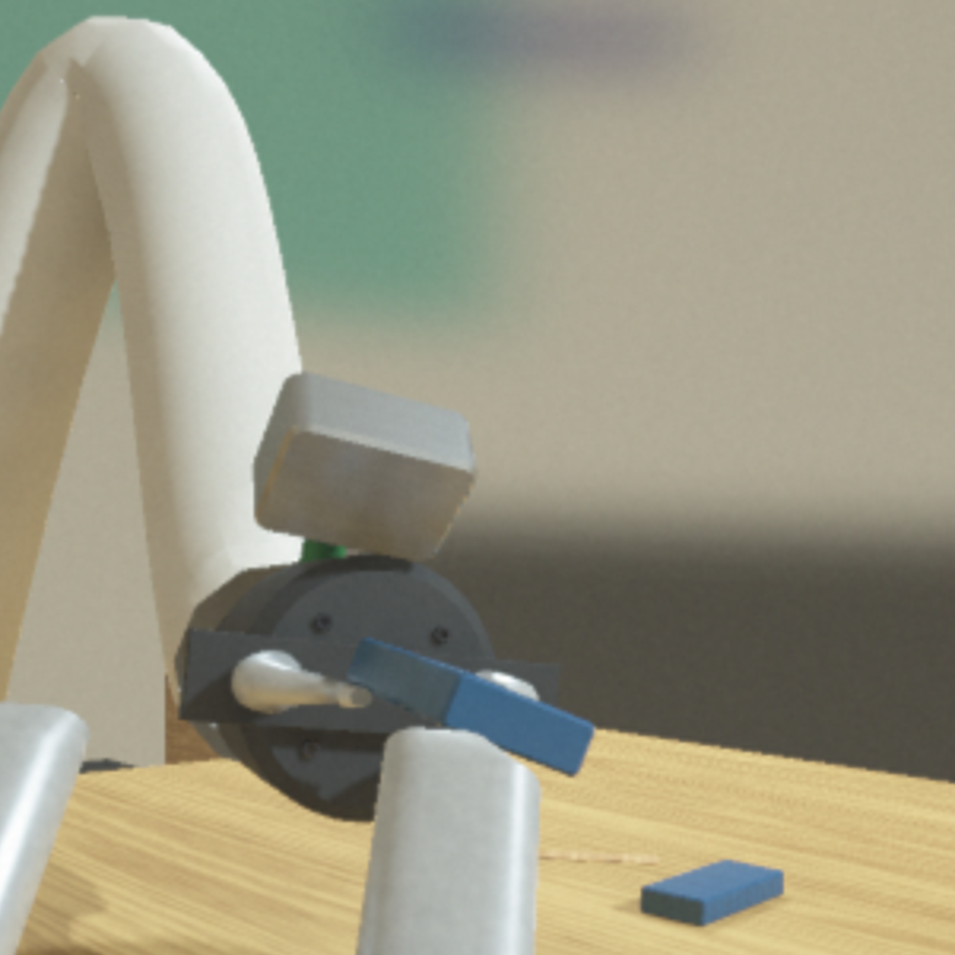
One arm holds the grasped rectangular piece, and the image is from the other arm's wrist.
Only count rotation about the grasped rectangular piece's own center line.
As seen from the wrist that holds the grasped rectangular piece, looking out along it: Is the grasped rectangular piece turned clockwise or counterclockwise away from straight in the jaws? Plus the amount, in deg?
counterclockwise, 16 deg

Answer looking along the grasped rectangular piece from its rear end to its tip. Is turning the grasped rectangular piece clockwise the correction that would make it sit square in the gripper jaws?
yes
